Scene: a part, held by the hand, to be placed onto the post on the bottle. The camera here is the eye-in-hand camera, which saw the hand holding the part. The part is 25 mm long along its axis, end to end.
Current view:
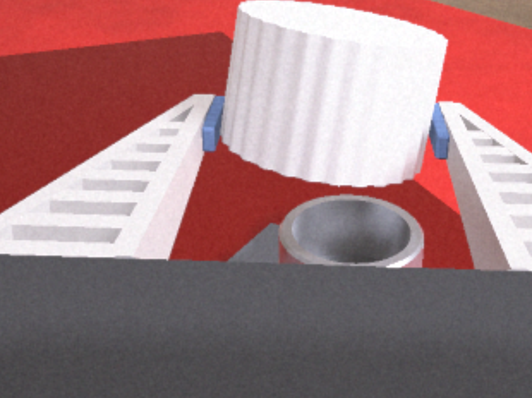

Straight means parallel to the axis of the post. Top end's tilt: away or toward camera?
away

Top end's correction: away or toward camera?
toward

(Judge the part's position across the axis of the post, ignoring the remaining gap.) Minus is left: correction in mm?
7 mm

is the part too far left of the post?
yes

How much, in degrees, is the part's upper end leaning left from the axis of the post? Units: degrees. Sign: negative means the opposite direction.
-8

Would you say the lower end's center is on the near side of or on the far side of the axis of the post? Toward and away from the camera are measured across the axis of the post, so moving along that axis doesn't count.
Near side

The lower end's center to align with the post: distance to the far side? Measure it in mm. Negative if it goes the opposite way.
14

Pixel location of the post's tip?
[351, 229]

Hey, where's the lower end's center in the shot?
[321, 145]

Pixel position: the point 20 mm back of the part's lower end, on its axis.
[338, 45]

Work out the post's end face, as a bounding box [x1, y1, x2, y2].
[282, 195, 421, 269]

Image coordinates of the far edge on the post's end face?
[351, 195]

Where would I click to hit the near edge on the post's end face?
[351, 270]

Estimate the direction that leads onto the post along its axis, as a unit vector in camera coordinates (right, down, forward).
[-0.03, 0.95, 0.32]

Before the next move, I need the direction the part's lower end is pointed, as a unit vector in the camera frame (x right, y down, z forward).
[-0.16, 0.96, 0.21]

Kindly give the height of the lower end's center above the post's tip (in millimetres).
27 mm

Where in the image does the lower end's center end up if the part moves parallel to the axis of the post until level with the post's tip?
[317, 264]

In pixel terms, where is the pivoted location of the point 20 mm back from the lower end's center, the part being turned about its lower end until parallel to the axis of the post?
[324, 47]
